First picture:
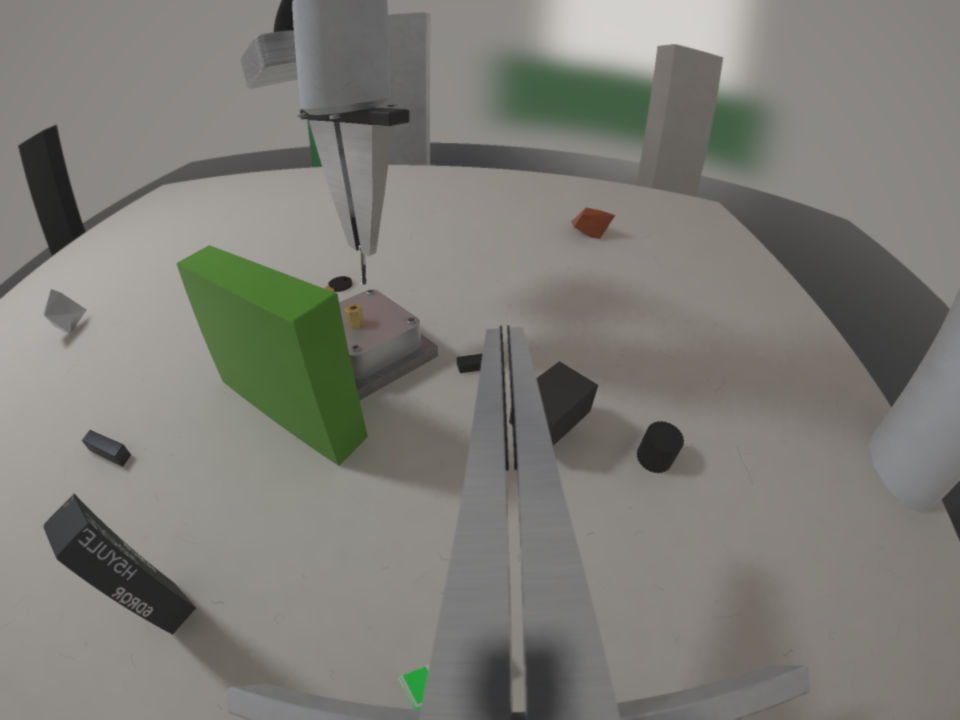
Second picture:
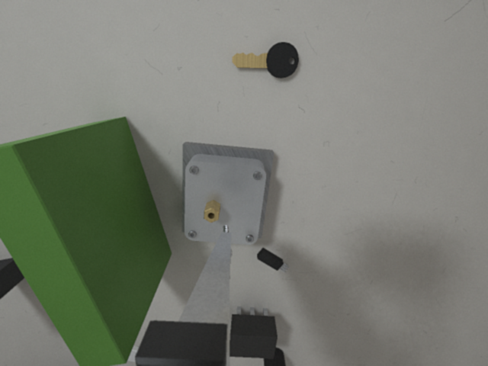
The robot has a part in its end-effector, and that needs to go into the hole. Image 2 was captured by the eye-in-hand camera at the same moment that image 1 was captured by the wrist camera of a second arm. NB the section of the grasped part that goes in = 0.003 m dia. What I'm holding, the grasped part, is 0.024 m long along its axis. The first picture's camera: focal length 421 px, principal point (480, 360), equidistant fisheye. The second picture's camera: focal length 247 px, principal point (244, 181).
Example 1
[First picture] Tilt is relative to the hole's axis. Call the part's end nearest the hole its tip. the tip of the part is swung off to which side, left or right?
left
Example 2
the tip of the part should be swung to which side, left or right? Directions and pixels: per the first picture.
right
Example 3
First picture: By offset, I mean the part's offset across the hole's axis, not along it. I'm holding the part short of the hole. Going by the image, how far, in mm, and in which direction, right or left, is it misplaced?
8.3 mm, right
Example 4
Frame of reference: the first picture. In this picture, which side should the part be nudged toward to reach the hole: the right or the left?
It should be nudged toward the left.
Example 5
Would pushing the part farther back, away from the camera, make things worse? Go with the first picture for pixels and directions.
Yes
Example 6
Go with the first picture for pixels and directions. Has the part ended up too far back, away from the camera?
Yes
